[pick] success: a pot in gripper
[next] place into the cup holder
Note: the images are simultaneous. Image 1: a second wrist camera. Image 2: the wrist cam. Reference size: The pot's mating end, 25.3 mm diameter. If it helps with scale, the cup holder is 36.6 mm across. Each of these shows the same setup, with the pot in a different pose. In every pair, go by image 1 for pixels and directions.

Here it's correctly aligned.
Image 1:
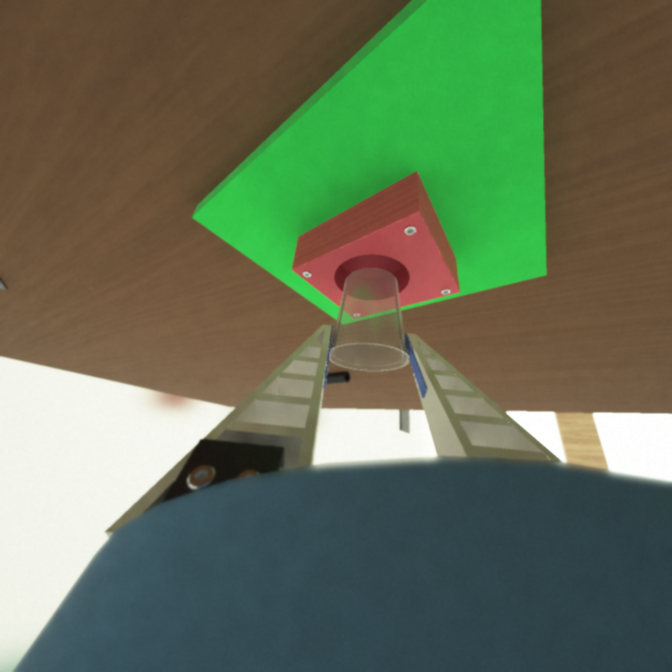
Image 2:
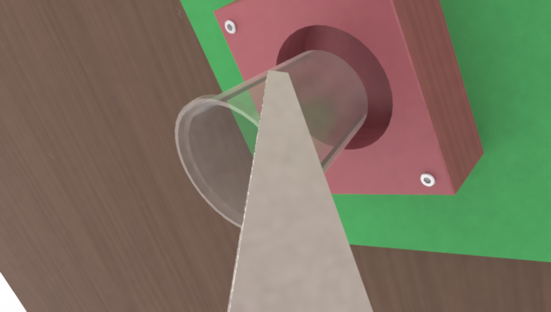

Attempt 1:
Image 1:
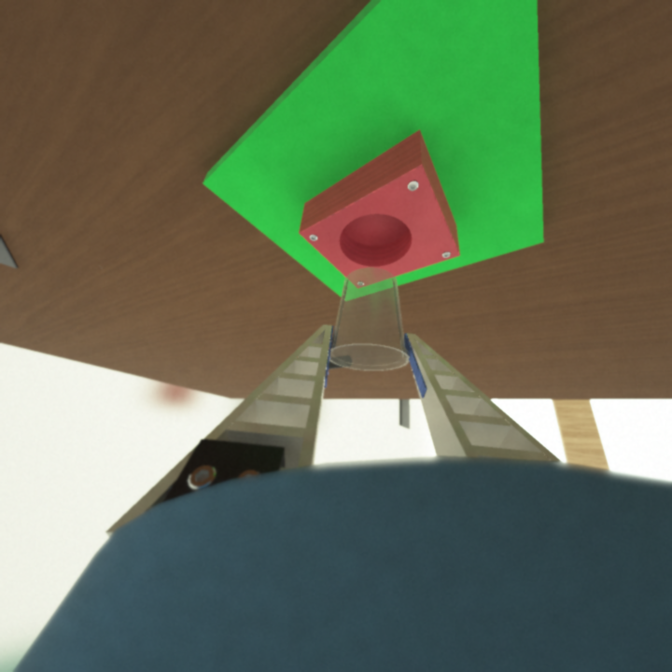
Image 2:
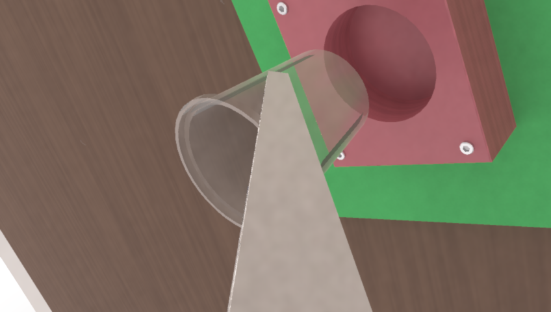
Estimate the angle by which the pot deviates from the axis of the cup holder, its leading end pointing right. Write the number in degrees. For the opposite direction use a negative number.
0

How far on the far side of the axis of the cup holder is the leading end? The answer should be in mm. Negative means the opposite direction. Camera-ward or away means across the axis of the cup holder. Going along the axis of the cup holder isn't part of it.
+2.4

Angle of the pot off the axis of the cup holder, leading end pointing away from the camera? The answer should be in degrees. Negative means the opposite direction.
0

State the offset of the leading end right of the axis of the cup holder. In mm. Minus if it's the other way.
-1.3

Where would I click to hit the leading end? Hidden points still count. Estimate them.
[370, 284]

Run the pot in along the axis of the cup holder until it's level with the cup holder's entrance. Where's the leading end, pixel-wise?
[372, 246]

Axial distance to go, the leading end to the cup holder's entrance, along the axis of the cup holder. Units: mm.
23.3 mm

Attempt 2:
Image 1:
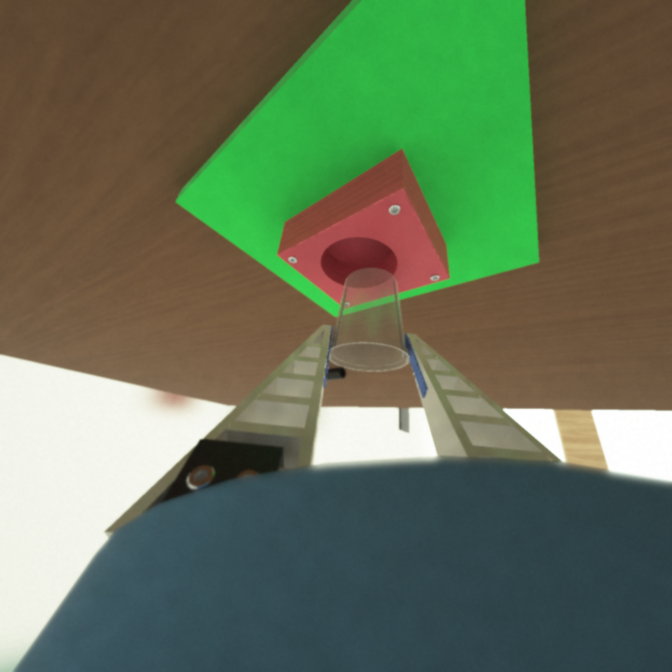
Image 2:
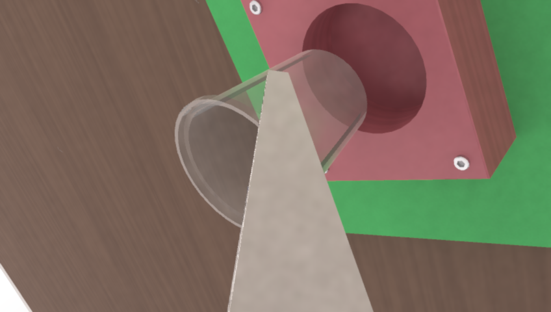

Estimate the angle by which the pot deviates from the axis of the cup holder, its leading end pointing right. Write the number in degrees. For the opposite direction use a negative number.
0

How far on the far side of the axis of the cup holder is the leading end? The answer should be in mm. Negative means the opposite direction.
+6.0

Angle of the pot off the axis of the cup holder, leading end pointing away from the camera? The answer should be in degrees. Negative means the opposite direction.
+1

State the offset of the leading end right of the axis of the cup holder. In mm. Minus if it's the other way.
+6.4

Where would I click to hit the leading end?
[370, 284]

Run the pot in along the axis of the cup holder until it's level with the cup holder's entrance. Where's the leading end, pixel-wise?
[371, 274]

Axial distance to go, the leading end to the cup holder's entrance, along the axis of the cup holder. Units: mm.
6.3 mm
